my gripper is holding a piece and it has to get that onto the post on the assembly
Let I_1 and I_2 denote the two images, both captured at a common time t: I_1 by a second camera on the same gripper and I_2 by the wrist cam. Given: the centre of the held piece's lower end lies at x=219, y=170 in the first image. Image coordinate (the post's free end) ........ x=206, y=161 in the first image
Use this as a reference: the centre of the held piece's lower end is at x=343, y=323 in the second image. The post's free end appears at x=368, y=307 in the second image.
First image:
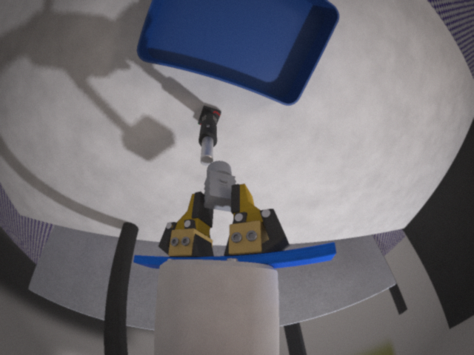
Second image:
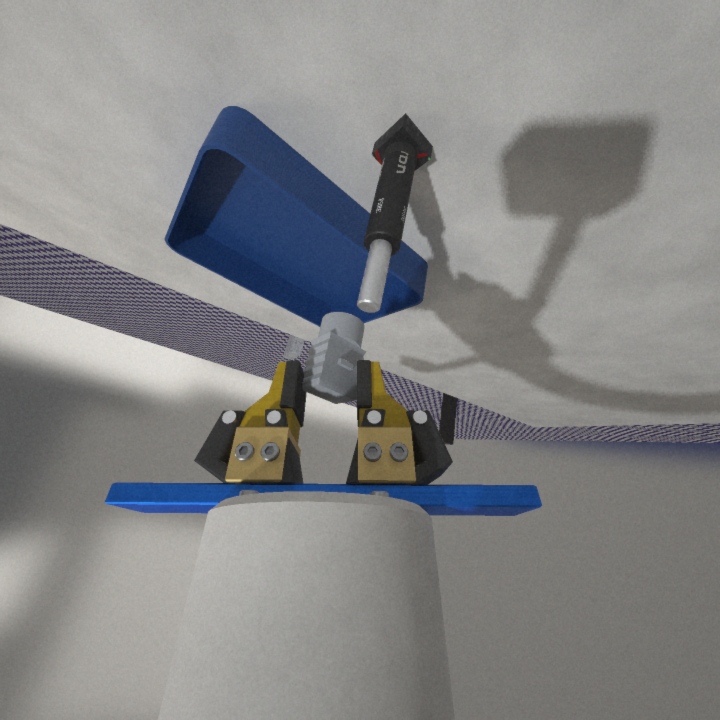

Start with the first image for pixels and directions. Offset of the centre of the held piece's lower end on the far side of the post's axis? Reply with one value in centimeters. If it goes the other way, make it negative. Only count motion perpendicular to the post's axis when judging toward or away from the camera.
0.02

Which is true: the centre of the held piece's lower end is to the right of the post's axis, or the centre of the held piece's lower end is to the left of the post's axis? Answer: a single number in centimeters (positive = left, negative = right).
-0.98

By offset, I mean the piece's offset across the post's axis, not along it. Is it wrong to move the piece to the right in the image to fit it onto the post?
Yes

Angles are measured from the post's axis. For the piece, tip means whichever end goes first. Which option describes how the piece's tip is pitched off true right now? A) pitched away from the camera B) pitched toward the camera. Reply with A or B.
B

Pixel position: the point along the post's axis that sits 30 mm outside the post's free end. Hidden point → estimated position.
x=205, y=184

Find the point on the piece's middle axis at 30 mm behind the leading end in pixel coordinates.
x=220, y=200

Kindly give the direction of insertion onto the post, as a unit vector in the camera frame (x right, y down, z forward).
[-0.10, -0.64, 0.76]

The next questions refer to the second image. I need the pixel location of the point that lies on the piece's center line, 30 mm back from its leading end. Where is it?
x=329, y=386

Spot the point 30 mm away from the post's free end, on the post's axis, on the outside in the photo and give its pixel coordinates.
x=355, y=367

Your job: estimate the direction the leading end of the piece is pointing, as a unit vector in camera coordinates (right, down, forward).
[0.17, -0.88, 0.44]

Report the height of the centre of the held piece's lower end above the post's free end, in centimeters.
1.24 cm

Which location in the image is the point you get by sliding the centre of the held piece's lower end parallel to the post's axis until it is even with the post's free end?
x=349, y=299

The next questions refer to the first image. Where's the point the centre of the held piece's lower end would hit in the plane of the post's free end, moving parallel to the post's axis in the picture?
x=218, y=161

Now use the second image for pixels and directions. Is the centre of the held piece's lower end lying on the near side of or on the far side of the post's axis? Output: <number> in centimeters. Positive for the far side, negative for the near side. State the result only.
-0.31

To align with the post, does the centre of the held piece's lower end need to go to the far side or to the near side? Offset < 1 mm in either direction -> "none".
far side

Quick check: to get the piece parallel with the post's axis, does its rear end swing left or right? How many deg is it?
left, 1°
